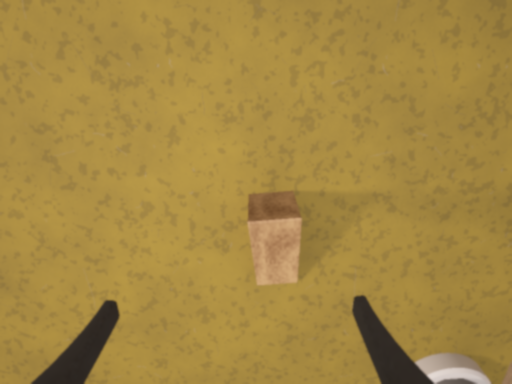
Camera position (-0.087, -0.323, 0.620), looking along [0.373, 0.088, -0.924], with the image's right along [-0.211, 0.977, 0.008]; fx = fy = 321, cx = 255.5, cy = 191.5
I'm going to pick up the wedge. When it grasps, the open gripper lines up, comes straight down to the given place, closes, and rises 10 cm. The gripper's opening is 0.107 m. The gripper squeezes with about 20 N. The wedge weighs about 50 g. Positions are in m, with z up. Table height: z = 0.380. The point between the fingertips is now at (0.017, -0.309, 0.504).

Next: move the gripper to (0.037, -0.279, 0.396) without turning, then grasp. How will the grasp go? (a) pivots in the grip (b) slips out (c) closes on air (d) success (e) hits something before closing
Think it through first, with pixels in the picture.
Open fingertips: (207, 237) and (341, 234)
Their height above the table: 0.016 m
Way in: clear.
The fingers overlap it by 0.020 m from their tips.
Width at the pads: 0.036 m
Once gripped, the pads press on it head-on.
Weight: about 50 g
Center of mass: (274, 236), 0.001 m horizontally from the middle of where it's gripped
The pads can hold that.
Answer: d

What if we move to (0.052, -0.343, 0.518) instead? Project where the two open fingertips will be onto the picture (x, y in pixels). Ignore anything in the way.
(25, 379) and (264, 375)

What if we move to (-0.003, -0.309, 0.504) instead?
(120, 273) and (367, 268)

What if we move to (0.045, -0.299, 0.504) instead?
(136, 354) and (353, 350)

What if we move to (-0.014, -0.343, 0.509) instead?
(31, 243) and (301, 238)

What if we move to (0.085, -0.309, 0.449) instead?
(144, 326) and (298, 323)

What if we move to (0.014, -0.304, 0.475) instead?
(150, 266) and (349, 262)

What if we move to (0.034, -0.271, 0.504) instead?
(196, 347) and (416, 343)

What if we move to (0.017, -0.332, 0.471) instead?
(100, 257) and (296, 254)
